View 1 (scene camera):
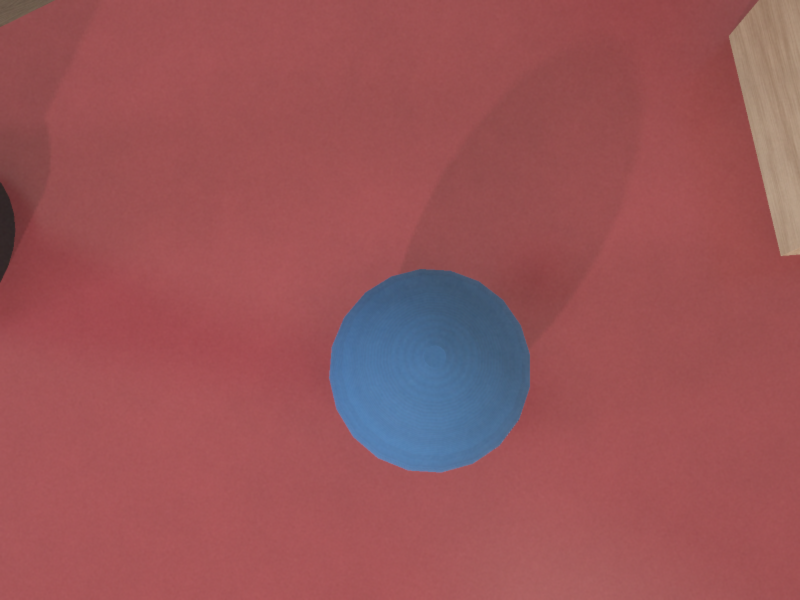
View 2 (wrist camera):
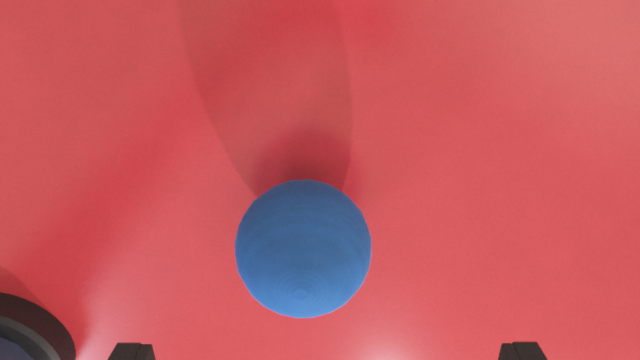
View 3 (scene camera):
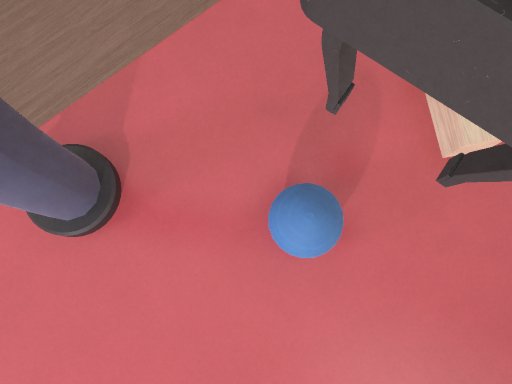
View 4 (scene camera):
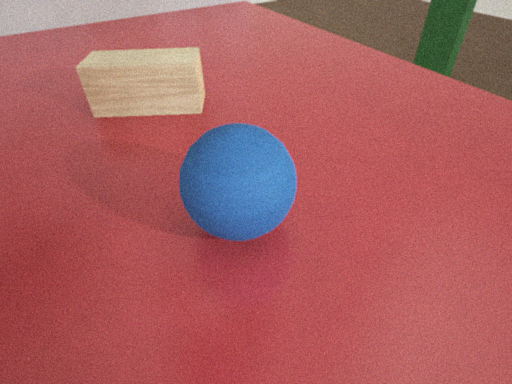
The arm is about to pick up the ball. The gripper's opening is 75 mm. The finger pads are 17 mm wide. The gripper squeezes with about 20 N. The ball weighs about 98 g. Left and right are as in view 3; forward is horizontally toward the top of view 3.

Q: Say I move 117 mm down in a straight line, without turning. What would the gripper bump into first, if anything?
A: Nothing
